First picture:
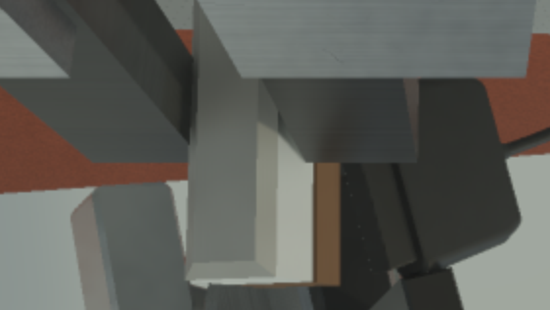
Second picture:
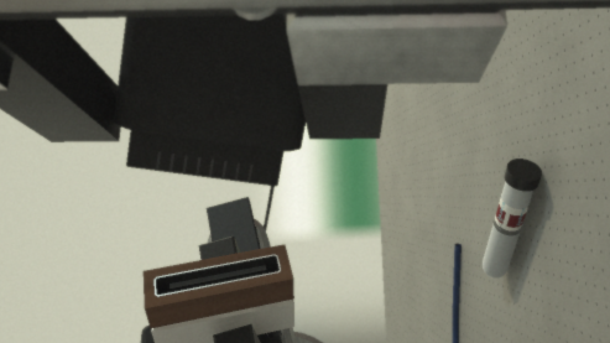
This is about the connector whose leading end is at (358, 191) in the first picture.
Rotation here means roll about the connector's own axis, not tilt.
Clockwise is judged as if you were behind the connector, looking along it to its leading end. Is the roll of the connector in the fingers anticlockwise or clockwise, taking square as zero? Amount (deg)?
10.0° anticlockwise
